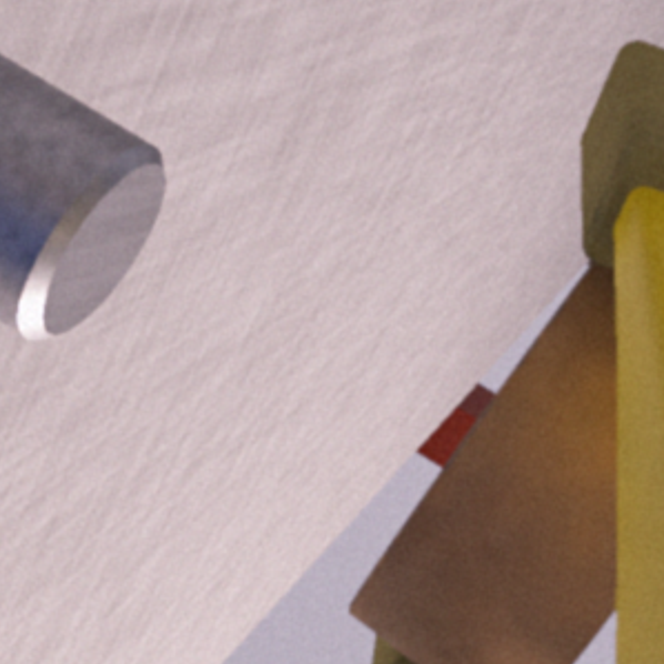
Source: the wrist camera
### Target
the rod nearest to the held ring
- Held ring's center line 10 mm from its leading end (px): (612, 488)
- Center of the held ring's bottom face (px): (495, 403)

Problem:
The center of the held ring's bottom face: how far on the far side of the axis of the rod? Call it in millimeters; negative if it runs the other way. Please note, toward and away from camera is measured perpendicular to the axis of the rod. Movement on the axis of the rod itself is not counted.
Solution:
0.4
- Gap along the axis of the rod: 29.4 mm

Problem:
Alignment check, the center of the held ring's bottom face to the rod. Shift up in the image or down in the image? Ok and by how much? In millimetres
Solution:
Down, 4.9 mm
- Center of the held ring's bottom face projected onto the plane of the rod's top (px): (145, 192)
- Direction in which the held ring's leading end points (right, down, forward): [-0.81, -0.58, 0.08]
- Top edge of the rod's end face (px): (160, 166)
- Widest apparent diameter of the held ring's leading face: 500 px
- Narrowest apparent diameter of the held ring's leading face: 12 px
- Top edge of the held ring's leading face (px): (635, 207)
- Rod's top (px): (106, 249)

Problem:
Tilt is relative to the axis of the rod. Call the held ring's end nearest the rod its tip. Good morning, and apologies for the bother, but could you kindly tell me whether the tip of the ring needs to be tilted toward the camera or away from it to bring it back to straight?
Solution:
Away

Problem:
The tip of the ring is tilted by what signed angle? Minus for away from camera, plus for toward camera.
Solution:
+4°

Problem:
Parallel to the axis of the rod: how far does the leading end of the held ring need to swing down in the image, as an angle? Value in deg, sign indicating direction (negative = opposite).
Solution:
5
